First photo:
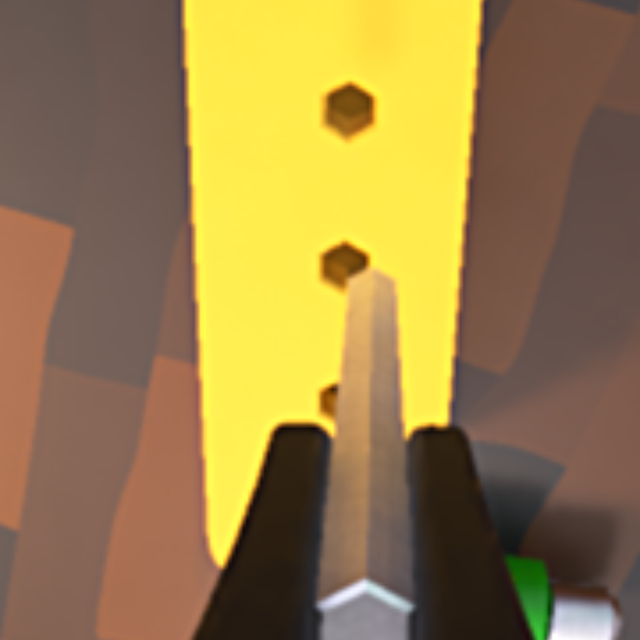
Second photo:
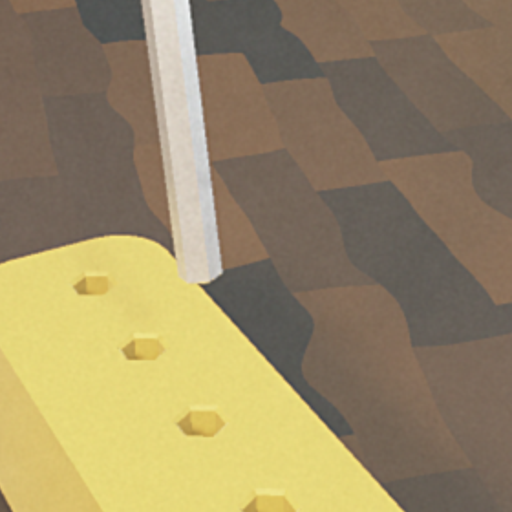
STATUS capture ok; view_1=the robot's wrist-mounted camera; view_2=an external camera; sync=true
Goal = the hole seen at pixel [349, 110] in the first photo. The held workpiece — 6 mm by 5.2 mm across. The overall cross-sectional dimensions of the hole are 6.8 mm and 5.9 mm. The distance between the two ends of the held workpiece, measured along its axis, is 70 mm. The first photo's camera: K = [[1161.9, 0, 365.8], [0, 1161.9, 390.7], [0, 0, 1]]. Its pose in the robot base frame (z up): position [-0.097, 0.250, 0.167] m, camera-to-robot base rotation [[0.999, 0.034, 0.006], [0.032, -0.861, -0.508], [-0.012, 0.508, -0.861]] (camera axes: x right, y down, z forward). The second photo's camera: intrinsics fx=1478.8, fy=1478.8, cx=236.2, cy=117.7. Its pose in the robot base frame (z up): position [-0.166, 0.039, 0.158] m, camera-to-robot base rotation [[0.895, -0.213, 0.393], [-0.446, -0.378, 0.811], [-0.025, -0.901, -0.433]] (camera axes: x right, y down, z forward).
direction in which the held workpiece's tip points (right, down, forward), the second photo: [0.11, 0.95, 0.27]
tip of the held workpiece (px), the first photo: (372, 292)
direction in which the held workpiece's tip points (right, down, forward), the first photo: [0.01, -0.34, 0.94]
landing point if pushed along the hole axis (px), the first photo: (373, 225)
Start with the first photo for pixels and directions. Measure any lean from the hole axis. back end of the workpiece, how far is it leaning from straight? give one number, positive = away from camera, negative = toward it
-11°
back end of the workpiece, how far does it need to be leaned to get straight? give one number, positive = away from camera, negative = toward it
+11°
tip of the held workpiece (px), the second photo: (200, 277)
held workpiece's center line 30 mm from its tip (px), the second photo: (172, 62)
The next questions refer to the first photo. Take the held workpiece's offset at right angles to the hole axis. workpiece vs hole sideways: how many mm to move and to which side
3.5 mm, left
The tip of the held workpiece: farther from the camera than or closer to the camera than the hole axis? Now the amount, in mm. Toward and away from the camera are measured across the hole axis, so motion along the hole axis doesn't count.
farther, 14.3 mm
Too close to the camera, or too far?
Too far.
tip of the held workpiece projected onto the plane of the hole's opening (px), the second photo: (205, 391)
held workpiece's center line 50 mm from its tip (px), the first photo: (368, 478)
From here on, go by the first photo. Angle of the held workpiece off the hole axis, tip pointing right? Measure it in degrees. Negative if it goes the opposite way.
0
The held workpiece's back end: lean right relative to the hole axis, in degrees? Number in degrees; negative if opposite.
0
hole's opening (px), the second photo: (143, 346)
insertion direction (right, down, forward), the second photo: [0.03, 0.90, 0.43]
